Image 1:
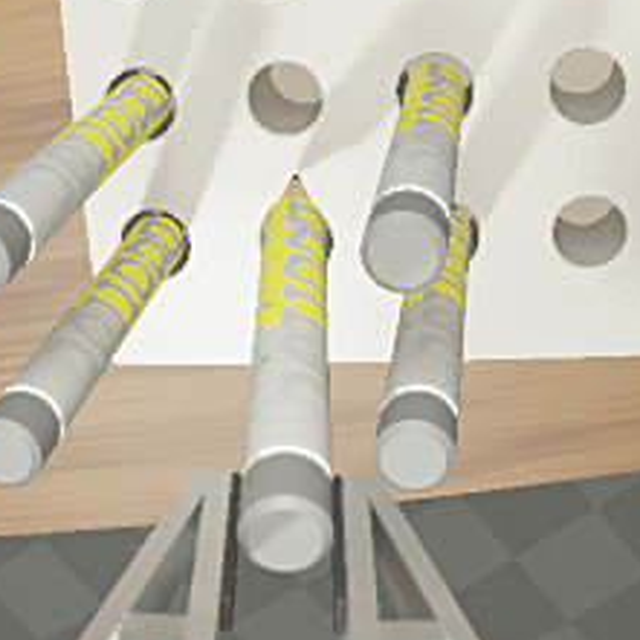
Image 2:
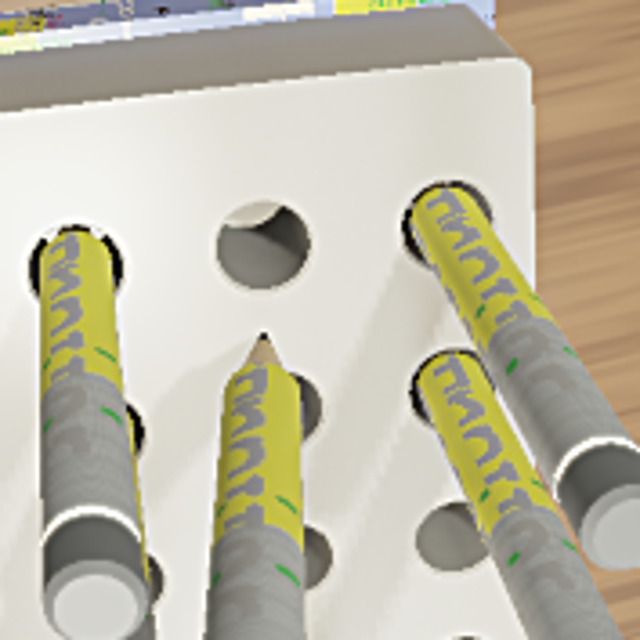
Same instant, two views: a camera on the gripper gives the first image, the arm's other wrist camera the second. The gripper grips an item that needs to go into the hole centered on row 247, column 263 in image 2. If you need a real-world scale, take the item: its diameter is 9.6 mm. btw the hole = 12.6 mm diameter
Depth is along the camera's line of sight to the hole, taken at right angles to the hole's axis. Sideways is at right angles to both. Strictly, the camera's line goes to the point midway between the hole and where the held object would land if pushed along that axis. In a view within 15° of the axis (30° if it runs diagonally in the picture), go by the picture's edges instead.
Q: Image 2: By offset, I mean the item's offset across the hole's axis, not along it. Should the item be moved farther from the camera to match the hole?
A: No

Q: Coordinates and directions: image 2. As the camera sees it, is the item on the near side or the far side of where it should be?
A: the far side

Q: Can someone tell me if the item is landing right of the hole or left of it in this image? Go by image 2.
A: It's landing left of it.

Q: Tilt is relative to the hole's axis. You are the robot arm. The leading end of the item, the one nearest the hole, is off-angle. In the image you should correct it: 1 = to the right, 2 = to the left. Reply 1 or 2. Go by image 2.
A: 2

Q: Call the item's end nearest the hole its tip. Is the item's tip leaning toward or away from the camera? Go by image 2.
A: It's leaning away from the camera.

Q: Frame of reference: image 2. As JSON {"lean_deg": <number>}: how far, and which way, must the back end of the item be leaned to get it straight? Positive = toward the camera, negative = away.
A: {"lean_deg": -6}
